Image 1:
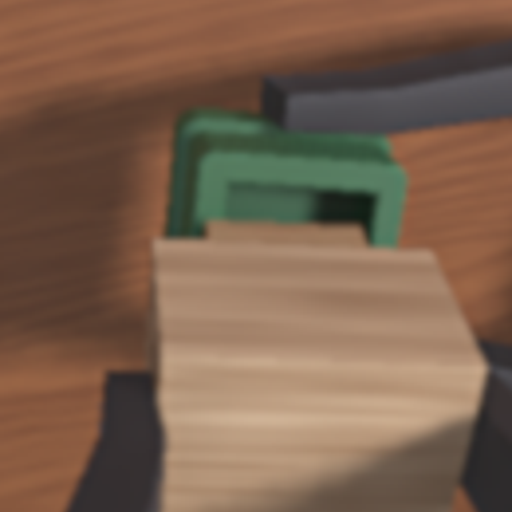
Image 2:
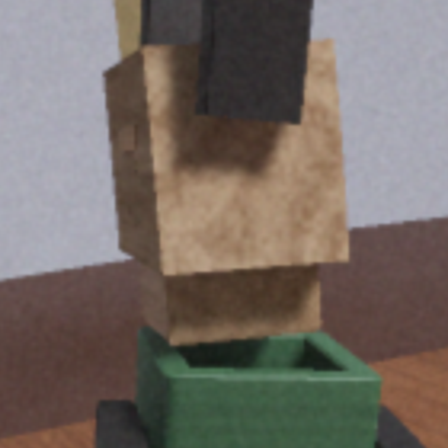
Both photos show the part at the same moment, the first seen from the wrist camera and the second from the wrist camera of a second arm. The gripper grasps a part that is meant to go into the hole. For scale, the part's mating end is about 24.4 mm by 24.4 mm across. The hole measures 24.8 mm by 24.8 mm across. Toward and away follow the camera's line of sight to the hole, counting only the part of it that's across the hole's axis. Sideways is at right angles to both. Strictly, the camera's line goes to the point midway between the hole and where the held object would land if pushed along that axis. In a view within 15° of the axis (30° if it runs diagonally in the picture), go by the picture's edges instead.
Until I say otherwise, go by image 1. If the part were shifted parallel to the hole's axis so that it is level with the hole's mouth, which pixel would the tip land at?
(272, 281)
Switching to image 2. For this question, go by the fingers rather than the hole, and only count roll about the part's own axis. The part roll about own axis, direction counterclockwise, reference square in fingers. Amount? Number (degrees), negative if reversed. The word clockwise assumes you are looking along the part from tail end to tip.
0
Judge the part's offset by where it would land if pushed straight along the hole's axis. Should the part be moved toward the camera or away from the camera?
toward the camera
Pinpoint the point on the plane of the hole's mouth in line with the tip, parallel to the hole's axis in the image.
(226, 344)
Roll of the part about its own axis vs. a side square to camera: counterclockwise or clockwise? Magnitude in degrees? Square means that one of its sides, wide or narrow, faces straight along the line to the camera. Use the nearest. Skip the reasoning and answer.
14° counterclockwise
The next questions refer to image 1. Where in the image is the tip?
(275, 288)
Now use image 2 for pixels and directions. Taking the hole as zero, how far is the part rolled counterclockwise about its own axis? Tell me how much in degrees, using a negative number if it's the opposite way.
2
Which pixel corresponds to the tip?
(227, 326)
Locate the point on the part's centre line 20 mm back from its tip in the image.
(219, 205)
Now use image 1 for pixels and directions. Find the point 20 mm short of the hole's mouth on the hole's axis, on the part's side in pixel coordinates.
(320, 310)
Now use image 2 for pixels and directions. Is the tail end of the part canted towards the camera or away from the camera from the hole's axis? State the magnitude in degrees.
1° away
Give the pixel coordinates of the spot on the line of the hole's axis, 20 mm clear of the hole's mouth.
(260, 227)
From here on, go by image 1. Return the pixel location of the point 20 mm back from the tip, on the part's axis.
(291, 354)
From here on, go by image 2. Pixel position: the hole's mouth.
(253, 349)
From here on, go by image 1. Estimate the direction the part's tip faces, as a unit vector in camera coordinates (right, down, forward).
[0.07, -0.55, 0.83]
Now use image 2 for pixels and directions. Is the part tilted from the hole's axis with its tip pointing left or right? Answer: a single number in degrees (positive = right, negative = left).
7
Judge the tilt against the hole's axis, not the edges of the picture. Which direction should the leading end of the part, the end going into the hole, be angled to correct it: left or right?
left
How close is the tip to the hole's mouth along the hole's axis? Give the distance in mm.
3 mm
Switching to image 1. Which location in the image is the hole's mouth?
(294, 260)
